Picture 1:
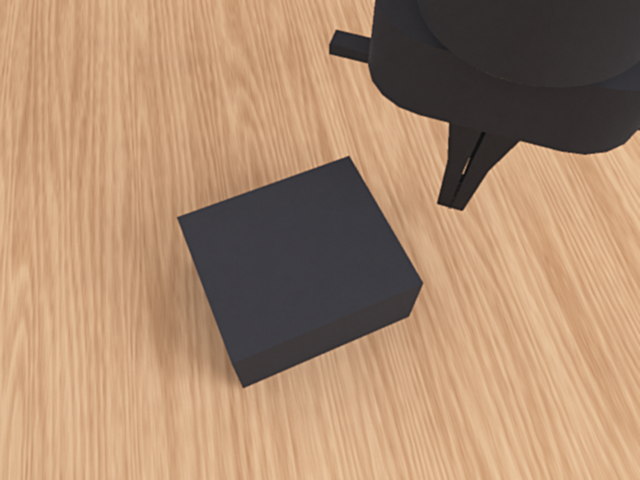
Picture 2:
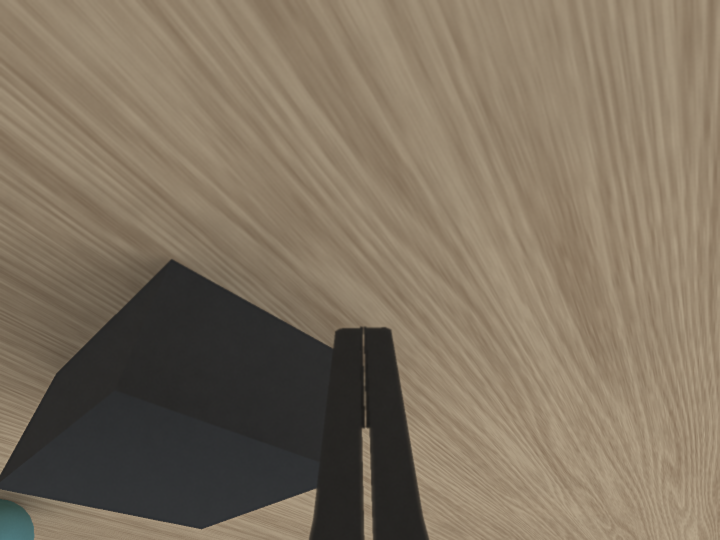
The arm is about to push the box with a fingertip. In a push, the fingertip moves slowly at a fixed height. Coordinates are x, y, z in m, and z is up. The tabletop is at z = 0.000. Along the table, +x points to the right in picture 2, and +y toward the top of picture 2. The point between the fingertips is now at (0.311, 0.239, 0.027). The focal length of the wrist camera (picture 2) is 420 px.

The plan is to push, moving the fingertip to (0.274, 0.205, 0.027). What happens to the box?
It slides along with almost no turn.

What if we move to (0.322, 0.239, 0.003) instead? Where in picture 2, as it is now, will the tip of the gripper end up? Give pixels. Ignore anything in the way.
(396, 264)

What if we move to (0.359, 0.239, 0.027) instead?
(553, 331)

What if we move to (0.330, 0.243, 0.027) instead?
(439, 323)

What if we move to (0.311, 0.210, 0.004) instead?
(359, 327)

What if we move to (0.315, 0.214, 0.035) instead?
(374, 406)
